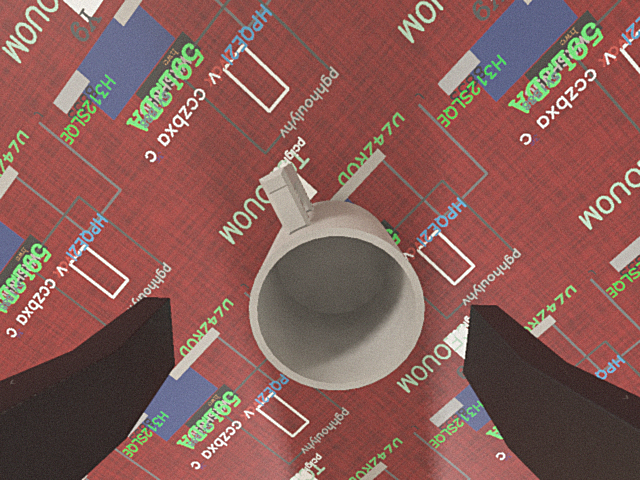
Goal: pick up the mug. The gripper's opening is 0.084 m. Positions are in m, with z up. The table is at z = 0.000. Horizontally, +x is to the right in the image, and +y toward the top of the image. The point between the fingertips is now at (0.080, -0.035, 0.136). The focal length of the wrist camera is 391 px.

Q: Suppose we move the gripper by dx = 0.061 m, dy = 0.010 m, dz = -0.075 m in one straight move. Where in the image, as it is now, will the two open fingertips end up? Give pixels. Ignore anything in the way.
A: (362, 237) and (543, 241)

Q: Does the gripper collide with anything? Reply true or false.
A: true
